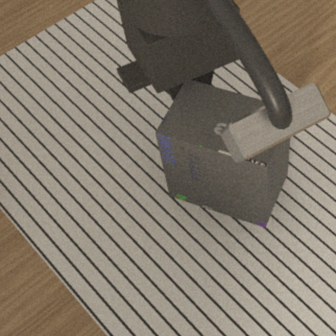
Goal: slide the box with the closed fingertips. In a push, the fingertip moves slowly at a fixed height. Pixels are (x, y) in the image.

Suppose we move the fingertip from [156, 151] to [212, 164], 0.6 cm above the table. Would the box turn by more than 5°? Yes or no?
Yes
